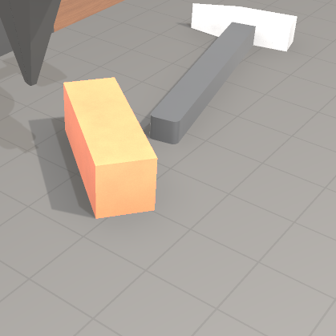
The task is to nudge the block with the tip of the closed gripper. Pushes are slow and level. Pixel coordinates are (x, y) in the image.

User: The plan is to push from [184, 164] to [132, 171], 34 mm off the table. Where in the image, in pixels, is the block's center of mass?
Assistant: [105, 142]

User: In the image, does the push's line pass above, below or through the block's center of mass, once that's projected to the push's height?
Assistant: Below it

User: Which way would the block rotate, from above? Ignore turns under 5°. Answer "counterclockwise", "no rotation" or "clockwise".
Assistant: clockwise
